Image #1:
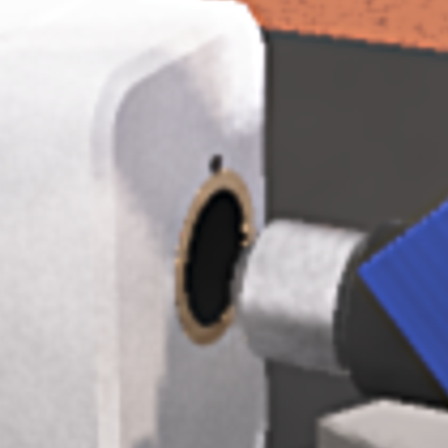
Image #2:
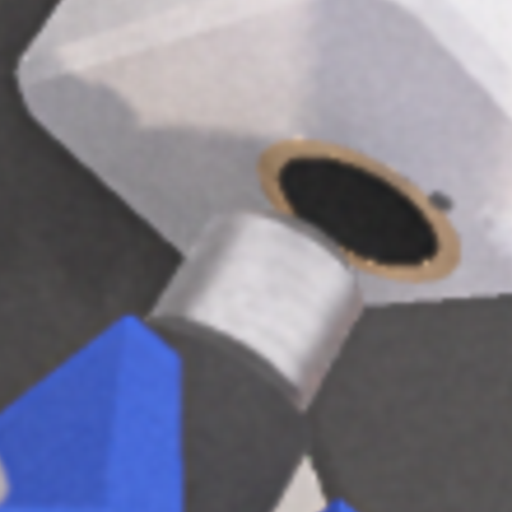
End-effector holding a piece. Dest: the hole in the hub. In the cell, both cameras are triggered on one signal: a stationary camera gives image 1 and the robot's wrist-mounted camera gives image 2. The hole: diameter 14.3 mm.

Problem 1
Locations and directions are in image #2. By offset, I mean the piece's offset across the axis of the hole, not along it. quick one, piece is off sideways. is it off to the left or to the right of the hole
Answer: to the left

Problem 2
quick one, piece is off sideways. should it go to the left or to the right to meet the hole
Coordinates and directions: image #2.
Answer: to the right
